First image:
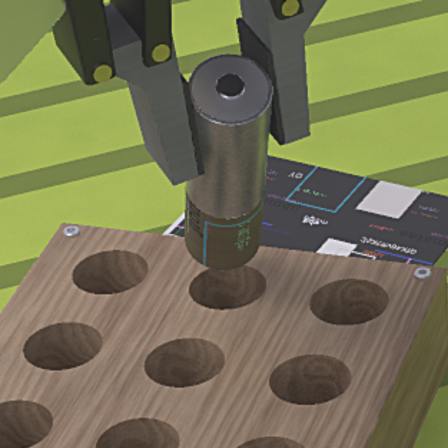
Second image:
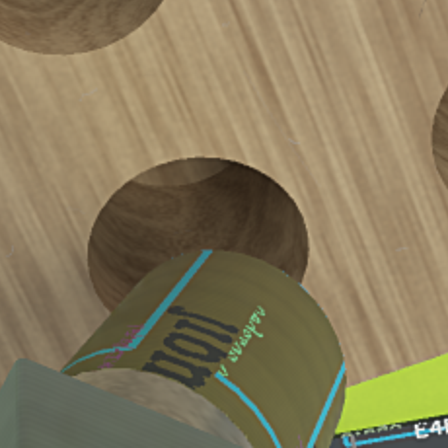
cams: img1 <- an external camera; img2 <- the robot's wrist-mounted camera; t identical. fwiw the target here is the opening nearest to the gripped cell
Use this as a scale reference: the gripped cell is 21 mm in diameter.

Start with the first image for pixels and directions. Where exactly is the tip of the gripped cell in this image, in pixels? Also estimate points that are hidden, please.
(222, 237)

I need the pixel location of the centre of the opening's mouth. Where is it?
(227, 286)

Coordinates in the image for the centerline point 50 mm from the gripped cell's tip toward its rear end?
(227, 134)

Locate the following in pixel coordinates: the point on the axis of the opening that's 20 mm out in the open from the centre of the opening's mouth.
(220, 226)

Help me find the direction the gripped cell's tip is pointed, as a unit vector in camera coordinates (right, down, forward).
[-0.06, 0.39, 0.92]

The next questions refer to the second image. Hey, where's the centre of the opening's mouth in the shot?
(198, 254)

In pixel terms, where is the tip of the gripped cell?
(227, 364)

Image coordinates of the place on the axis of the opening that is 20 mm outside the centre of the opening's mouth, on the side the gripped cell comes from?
(224, 389)

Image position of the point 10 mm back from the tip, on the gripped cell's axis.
(198, 412)

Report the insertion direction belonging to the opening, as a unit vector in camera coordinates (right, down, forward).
[-0.01, -0.34, 0.94]

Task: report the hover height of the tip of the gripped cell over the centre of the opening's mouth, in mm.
15.2 mm

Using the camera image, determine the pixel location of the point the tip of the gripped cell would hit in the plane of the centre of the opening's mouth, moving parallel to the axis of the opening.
(207, 265)

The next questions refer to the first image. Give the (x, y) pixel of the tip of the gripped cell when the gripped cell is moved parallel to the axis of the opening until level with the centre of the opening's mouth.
(227, 283)

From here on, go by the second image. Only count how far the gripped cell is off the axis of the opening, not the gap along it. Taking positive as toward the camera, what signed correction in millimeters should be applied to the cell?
+1.4 mm

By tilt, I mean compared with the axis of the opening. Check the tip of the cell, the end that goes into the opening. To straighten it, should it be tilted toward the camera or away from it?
Toward the camera

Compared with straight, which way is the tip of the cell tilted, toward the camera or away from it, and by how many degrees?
Away from the camera, 18.7°

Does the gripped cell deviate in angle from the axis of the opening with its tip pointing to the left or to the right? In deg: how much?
Right, 18.3 degrees
